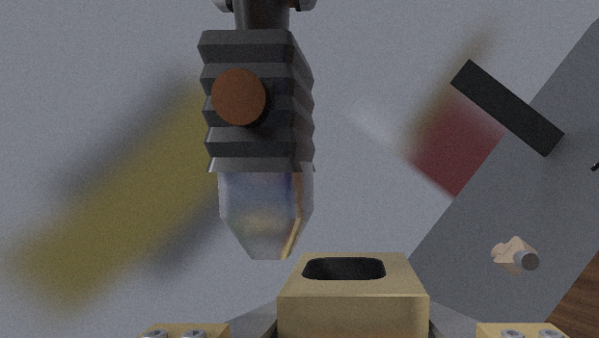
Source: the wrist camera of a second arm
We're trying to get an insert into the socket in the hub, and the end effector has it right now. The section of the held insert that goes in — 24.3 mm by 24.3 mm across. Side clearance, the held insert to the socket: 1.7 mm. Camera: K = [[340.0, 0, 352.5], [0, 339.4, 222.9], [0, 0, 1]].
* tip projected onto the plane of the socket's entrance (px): x=273, y=280
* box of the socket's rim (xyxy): [300, 257, 386, 279]
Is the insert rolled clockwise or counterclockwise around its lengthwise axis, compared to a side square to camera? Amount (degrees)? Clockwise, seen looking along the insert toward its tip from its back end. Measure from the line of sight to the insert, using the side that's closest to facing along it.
16° clockwise
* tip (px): x=272, y=255
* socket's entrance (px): x=344, y=267
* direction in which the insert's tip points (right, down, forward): [0.00, 0.99, 0.15]
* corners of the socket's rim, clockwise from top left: x=310, y=257, x=380, y=257, x=386, y=279, x=300, y=279
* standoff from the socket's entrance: 8 mm
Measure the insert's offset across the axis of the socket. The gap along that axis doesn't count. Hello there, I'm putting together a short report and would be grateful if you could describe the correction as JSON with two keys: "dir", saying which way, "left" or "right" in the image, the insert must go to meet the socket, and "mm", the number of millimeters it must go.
{"dir": "right", "mm": 24}
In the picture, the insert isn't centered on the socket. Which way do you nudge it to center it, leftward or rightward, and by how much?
Rightward, 24 mm
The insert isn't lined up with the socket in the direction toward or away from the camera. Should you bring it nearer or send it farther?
Farther
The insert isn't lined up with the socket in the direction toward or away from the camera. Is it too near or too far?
Too near
